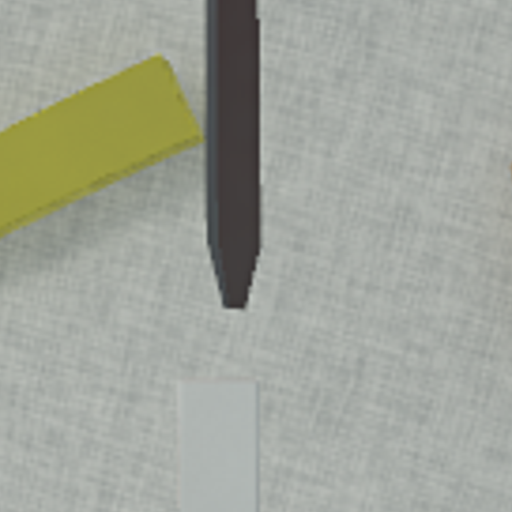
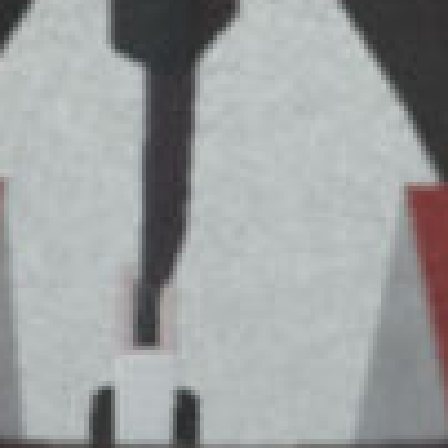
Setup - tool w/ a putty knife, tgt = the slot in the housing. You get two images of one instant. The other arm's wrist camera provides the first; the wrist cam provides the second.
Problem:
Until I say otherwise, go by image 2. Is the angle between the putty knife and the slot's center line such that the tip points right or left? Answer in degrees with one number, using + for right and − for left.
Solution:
0
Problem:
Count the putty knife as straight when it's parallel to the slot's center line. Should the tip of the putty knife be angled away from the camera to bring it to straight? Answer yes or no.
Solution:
no
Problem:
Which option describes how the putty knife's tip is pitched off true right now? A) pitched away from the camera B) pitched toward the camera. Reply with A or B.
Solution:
A
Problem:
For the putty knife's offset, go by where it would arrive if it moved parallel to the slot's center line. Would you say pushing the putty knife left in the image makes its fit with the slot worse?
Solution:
No
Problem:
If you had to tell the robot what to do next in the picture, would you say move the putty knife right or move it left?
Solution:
I'd say move it left.
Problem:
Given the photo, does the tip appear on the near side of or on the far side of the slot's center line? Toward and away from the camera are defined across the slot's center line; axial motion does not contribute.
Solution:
near side
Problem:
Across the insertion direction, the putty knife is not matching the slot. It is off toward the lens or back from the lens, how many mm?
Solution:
Toward the lens, 2 mm.
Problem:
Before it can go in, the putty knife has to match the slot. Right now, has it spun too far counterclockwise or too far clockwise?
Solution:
clockwise
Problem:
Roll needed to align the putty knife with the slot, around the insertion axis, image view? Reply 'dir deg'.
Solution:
ccw 31
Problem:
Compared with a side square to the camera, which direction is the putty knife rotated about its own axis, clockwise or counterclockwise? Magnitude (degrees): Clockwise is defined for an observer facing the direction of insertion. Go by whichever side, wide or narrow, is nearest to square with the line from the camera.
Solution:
clockwise, 29 degrees
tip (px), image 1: (234, 308)
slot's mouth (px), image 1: (217, 380)
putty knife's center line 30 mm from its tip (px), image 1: (233, 67)
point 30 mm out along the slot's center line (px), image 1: (214, 140)
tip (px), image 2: (162, 286)
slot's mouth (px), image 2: (147, 309)
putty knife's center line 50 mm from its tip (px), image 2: (173, 42)
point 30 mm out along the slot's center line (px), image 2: (150, 178)
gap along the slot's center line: 9 mm
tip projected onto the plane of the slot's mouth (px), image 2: (161, 320)
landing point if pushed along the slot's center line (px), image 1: (235, 380)
